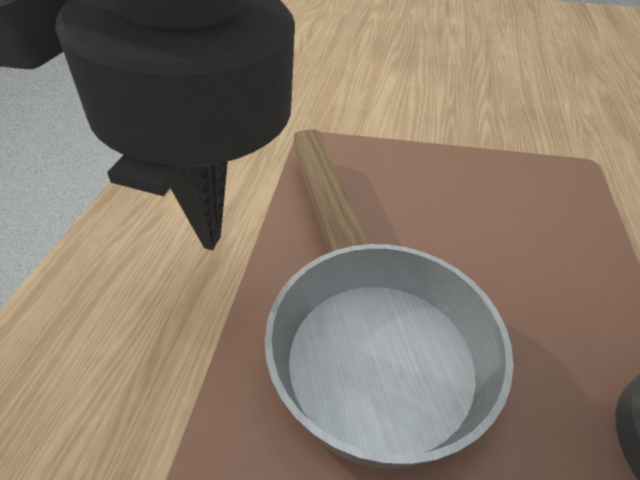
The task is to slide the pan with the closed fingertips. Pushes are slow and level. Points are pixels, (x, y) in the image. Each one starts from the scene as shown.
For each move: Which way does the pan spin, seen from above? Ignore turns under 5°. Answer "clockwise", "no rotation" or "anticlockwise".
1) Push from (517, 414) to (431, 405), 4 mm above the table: clockwise
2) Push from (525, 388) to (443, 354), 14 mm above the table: no rotation
